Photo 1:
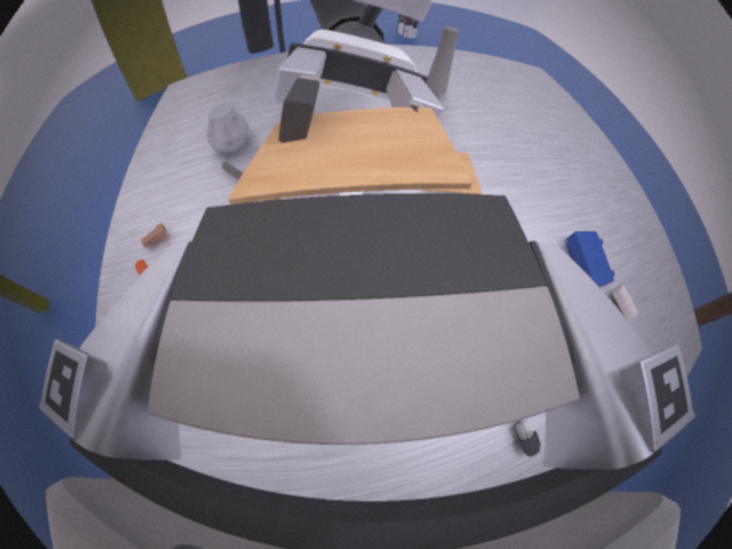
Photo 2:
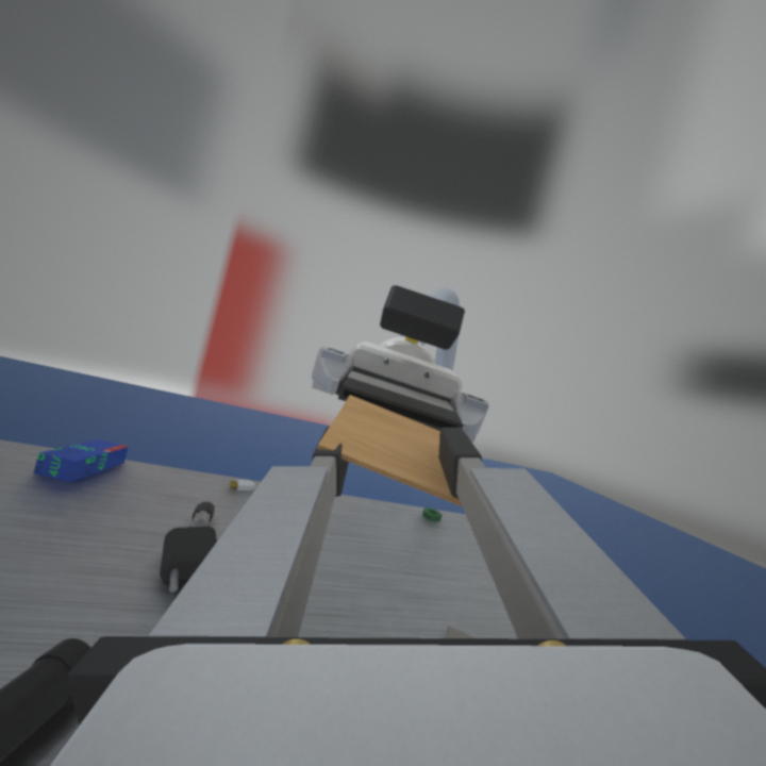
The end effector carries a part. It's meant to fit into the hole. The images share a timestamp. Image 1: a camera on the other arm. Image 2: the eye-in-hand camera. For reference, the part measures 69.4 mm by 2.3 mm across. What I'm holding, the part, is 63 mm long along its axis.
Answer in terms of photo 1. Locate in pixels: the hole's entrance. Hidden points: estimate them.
(354, 209)
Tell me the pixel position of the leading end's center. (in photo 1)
(342, 190)
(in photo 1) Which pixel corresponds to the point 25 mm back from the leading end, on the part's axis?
(348, 147)
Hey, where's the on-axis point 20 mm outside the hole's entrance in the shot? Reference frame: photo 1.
(354, 162)
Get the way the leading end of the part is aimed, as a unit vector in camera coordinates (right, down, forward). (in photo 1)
[0.00, 0.77, -0.63]
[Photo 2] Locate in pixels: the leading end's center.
(406, 419)
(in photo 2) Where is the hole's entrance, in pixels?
(400, 411)
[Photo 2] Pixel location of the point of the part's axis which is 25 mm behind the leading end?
(405, 438)
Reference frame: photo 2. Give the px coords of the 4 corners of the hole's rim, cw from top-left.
(344, 389), (458, 426), (456, 433), (342, 396)
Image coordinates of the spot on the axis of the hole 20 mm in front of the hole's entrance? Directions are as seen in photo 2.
(402, 422)
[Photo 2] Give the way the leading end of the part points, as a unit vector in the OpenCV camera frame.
[0.09, -0.25, 0.96]
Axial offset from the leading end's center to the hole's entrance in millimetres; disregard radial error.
8.7 mm
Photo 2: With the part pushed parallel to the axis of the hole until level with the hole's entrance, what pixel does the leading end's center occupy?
(405, 415)
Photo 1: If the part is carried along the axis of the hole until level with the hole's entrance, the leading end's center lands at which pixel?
(341, 212)
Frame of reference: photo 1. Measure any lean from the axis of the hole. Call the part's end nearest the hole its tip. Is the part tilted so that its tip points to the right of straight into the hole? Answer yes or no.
no
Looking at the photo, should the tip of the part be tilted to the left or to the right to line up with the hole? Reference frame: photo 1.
To the right.
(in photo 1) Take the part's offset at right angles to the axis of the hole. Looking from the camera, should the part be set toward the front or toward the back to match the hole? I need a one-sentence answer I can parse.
It should be set toward the front.
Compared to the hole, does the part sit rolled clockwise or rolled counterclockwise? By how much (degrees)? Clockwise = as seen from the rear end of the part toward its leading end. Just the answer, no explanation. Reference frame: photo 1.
4° clockwise
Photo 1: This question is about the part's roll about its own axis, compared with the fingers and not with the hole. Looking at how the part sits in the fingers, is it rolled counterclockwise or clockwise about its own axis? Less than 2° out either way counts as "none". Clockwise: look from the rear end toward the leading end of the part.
clockwise
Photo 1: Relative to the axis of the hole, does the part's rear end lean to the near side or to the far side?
far side
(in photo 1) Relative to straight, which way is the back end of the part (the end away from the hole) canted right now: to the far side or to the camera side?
Far side
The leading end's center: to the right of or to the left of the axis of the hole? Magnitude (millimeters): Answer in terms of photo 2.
2.3 mm right
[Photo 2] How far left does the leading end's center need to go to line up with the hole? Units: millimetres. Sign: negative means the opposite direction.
2.3
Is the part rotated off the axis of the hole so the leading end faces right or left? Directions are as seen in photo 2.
right
